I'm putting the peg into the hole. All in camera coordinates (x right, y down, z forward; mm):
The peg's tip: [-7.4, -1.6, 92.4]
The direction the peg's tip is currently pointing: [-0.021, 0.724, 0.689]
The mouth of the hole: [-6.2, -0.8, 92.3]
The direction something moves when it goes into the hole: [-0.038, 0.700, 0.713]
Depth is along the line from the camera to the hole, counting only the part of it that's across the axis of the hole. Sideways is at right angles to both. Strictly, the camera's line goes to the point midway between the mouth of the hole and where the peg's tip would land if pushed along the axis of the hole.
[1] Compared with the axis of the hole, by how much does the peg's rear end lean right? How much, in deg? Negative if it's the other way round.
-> -1
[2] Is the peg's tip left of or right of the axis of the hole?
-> Left
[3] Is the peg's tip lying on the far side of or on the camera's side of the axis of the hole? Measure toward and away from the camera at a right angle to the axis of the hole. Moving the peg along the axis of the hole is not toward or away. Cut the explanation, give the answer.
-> Far side
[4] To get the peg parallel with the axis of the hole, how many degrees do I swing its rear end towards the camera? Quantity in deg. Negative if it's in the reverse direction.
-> 2
